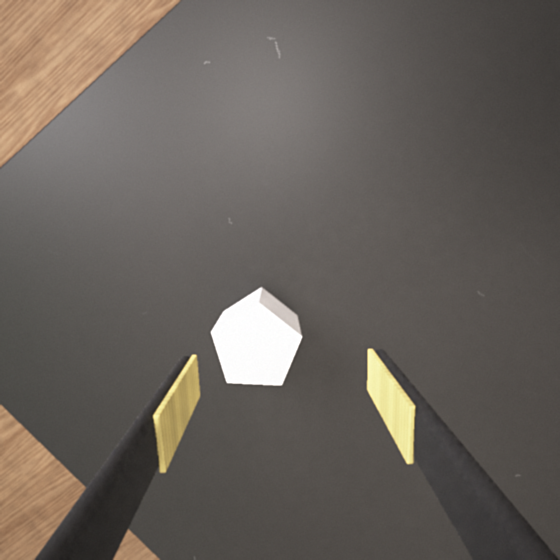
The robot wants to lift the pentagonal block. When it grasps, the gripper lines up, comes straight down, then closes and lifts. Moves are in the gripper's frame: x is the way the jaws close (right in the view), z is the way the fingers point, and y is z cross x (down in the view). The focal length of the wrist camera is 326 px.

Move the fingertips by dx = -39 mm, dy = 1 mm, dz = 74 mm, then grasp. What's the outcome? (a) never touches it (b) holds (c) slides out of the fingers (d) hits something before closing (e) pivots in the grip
d

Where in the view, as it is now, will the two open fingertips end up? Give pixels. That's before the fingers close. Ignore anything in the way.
[164, 323] and [271, 319]

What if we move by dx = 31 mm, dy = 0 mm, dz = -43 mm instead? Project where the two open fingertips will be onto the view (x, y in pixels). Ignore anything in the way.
[279, 447] and [532, 438]

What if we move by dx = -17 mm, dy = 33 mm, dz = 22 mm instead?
[178, 420] and [317, 415]

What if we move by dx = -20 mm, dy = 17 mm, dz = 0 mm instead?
[151, 417] and [316, 412]

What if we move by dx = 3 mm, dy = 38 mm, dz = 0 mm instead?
[213, 461] and [373, 455]

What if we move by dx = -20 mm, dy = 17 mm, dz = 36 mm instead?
[178, 376] and [308, 371]

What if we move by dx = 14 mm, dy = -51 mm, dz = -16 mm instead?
[219, 246] and [428, 238]

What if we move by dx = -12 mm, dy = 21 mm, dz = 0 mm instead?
[174, 426] and [338, 420]
